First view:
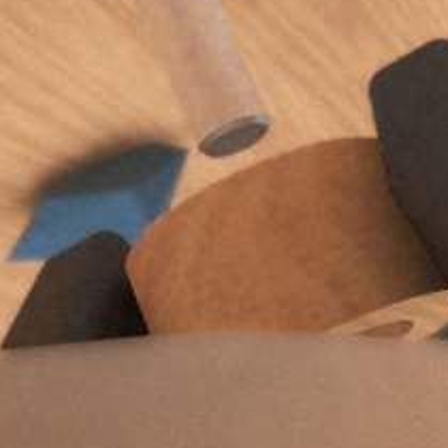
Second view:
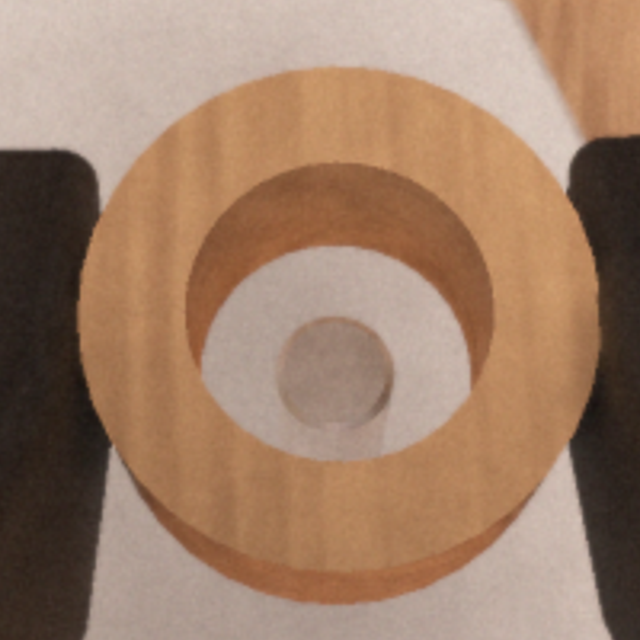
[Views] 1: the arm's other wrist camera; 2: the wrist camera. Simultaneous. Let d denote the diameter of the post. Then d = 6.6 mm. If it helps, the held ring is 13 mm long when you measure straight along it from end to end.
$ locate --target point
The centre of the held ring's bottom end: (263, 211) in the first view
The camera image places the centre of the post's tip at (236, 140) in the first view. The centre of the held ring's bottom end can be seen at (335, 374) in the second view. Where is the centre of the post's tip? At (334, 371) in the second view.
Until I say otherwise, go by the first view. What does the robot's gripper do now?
It's lined up and straight, so guide it straight on.
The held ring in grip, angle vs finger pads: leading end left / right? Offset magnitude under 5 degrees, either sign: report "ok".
ok
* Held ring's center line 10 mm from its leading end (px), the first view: (315, 327)
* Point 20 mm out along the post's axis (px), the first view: (337, 366)
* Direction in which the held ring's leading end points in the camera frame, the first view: [-0.40, -0.84, 0.38]
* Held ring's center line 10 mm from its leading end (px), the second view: (338, 324)
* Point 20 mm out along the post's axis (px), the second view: (341, 268)
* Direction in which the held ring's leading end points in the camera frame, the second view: [0.00, 0.31, 0.95]
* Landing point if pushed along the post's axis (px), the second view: (333, 404)
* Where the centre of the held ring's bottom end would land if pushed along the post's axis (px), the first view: (229, 135)
